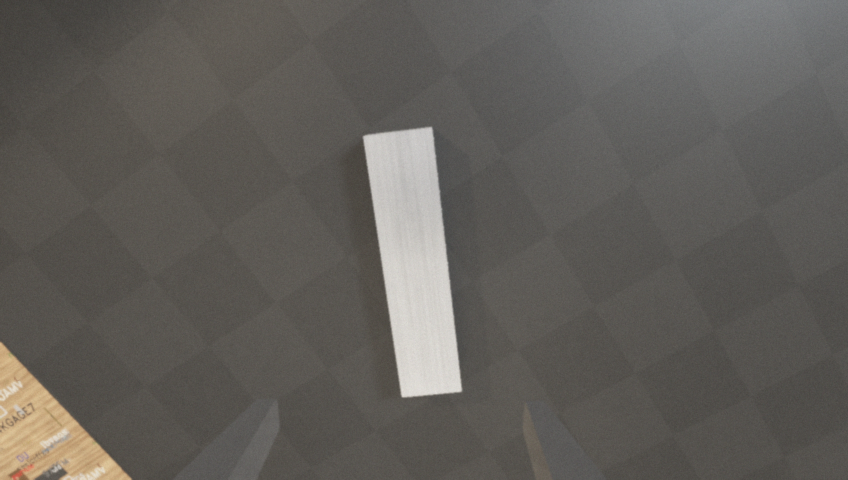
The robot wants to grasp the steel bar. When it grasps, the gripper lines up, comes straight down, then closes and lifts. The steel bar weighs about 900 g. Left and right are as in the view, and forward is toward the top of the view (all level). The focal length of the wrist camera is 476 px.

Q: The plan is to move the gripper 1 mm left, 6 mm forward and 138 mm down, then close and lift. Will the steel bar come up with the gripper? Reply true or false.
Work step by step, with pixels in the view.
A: Open fingertips: [348, 262] and [479, 262]
Their height above the table: 7 mm
Way in: clear.
The fingers overlap it by 13 mm from their tips.
Width at the pads: 37 mm
Once gripped, the pads press on it about 5° from head-on.
Weight: about 900 g
Center of mass: [416, 267], 2 mm horizontally from the middle of where it's gripped
The pads can hold that.
Answer: true

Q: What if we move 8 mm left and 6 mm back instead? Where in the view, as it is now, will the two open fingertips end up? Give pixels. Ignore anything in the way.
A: [255, 429] and [497, 431]

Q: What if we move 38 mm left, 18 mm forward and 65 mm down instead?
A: [235, 287] and [410, 288]

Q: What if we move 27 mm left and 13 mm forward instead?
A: [188, 375] and [438, 377]

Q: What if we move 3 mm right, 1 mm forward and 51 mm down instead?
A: [325, 336] and [509, 336]

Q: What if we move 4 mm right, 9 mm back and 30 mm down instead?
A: [315, 385] and [518, 387]

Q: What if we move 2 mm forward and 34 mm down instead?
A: [305, 354] and [507, 356]

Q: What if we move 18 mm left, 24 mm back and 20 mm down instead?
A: [251, 436] and [460, 438]

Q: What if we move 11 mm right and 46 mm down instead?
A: [339, 344] and [529, 345]
